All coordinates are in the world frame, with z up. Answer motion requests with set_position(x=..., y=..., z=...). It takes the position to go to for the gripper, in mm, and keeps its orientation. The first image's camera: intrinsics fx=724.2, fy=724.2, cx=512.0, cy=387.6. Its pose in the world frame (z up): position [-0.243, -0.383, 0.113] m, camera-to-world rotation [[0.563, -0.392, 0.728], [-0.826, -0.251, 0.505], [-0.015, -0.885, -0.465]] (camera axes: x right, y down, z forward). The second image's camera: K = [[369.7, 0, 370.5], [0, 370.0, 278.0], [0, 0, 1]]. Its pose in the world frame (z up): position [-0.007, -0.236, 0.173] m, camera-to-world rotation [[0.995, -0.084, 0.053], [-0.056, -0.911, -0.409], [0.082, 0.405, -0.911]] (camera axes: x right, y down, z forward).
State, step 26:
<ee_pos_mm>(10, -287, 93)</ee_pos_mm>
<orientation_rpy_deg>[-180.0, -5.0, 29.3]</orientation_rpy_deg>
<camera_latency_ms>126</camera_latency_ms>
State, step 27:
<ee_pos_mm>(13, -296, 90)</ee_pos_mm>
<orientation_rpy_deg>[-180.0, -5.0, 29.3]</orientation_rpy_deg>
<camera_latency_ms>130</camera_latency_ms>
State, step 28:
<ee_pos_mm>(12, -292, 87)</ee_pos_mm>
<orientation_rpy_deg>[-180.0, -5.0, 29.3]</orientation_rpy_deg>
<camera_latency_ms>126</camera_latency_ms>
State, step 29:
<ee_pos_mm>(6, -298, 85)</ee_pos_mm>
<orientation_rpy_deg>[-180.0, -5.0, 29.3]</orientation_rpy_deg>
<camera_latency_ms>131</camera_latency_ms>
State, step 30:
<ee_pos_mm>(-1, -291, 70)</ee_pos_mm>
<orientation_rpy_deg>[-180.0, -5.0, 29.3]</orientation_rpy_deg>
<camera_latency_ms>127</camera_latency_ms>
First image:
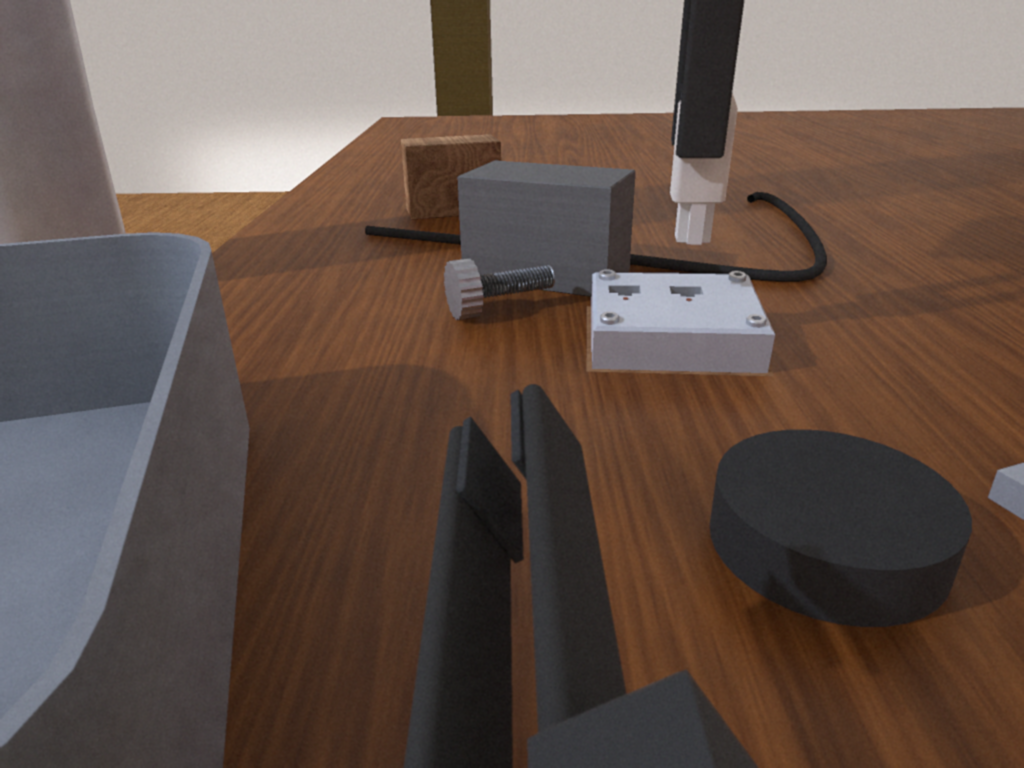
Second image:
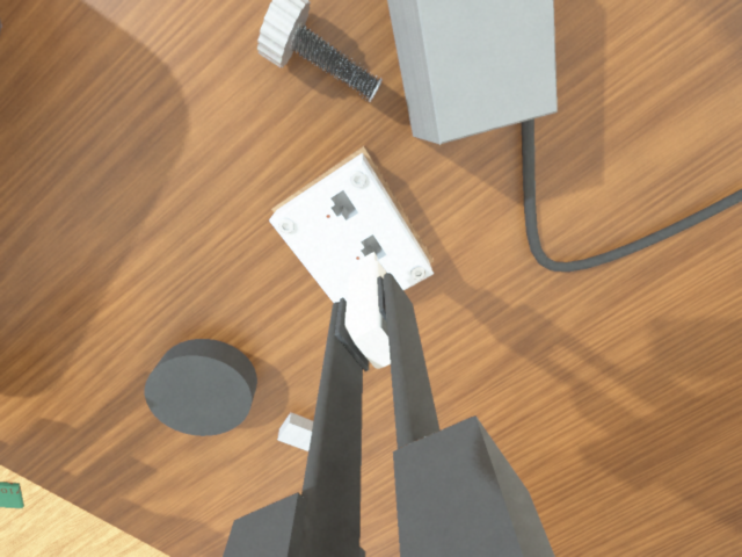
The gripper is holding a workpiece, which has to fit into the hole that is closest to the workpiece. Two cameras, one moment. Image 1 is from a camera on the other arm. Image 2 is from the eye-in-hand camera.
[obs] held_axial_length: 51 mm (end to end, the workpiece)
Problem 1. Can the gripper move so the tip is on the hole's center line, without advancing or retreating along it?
set_position(x=-1, y=-291, z=70)
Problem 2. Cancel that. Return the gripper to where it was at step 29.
set_position(x=6, y=-298, z=85)
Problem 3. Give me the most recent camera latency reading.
127 ms
